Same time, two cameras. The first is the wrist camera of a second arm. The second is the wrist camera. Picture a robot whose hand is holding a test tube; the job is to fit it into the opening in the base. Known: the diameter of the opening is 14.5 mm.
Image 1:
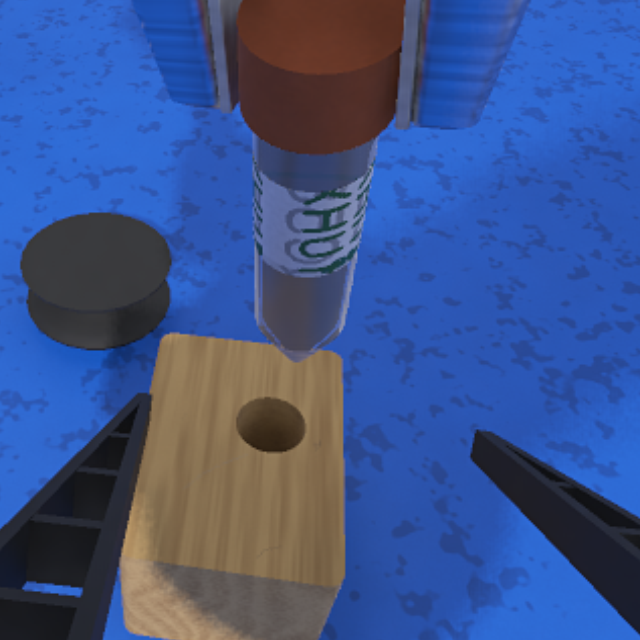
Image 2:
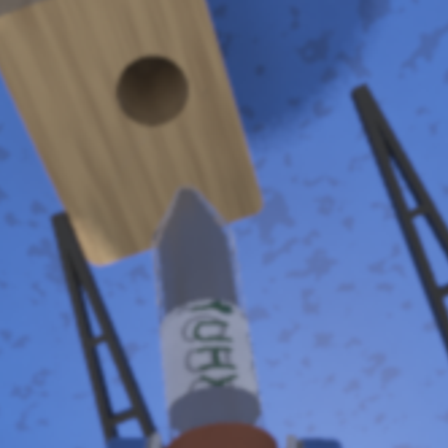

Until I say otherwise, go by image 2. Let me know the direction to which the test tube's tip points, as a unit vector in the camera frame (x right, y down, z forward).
[-0.09, -0.81, 0.58]
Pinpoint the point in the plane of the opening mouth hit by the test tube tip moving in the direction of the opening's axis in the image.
(170, 122)
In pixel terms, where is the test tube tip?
(186, 191)
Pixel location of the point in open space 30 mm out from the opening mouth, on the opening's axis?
(166, 160)
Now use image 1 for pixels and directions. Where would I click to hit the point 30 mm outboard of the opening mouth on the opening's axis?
(290, 321)
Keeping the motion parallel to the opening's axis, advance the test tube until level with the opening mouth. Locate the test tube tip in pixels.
(275, 453)
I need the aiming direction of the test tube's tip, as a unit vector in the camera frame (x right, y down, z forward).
[0.12, 0.48, 0.87]
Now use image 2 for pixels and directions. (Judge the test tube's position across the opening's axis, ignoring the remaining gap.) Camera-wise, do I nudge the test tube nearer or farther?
nearer
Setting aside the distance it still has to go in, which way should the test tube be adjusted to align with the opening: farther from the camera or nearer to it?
Nearer
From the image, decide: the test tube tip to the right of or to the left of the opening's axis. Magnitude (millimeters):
2 mm right
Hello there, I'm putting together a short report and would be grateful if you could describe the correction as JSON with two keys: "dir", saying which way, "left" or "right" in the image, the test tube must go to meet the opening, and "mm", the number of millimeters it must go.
{"dir": "left", "mm": 2}
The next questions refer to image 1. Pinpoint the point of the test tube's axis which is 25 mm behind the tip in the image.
(304, 264)
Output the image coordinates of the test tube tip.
(296, 353)
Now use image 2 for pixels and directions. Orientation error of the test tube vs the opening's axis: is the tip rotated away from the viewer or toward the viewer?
Toward
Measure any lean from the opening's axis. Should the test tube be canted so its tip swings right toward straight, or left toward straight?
Left
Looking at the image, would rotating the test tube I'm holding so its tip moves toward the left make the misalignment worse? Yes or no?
No
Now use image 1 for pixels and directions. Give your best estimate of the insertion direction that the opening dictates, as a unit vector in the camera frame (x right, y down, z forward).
[0.00, 0.66, 0.75]
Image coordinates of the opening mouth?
(270, 424)
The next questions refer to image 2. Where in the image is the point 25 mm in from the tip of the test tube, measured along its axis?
(200, 297)
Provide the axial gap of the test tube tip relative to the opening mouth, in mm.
30
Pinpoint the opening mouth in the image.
(152, 91)
